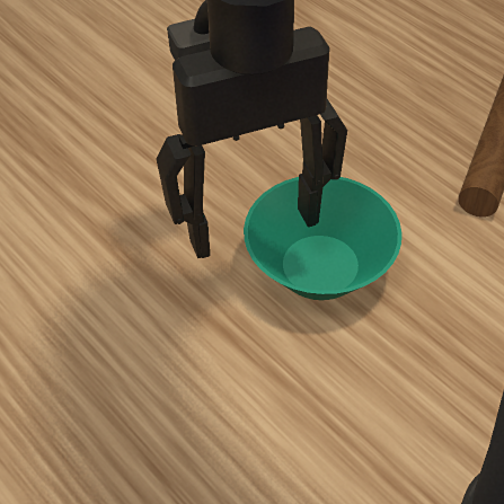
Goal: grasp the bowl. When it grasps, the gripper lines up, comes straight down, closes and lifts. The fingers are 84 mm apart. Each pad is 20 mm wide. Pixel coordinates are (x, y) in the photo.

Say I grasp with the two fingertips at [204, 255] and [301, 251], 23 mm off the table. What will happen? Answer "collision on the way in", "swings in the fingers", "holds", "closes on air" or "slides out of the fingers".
swings in the fingers
